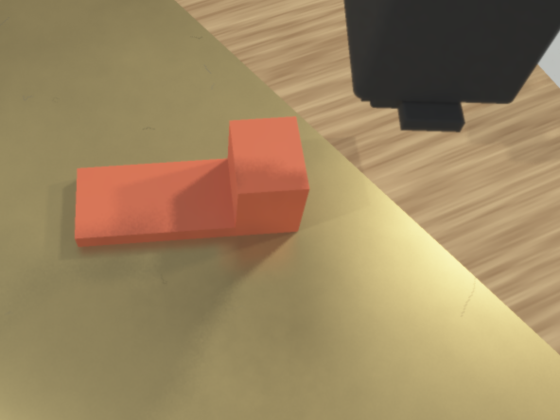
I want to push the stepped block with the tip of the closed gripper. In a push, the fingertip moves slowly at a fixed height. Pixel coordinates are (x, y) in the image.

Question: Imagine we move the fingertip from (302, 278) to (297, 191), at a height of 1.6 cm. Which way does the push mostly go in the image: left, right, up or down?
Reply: up

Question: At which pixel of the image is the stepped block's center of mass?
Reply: (225, 186)

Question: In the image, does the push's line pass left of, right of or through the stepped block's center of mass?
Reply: Right of it

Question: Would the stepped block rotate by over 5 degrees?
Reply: Yes.
